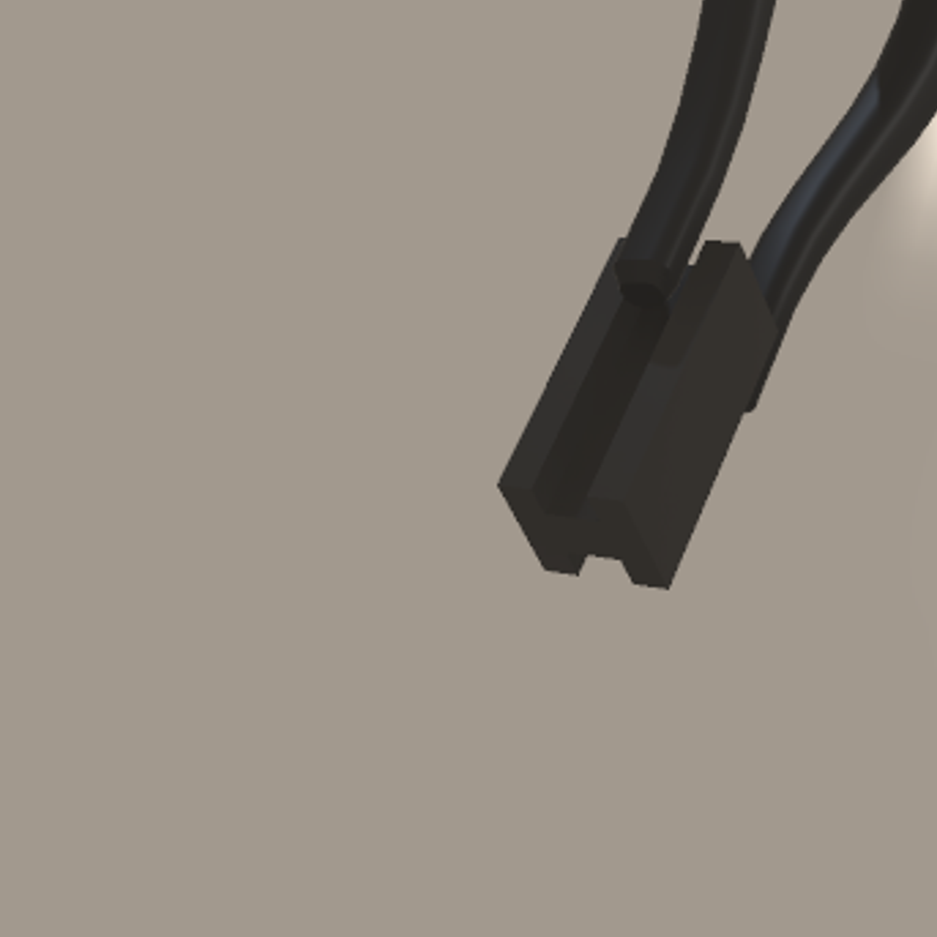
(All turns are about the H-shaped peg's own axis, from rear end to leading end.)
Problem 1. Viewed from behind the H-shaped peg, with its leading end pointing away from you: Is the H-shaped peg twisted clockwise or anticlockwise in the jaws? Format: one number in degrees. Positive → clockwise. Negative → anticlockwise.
-7.0

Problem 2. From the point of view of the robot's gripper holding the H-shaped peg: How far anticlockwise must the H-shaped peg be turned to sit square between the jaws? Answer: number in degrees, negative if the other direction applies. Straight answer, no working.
-7.0

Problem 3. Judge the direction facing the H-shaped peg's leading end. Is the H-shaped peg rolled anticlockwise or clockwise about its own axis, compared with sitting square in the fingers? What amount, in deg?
clockwise, 7.0 degrees
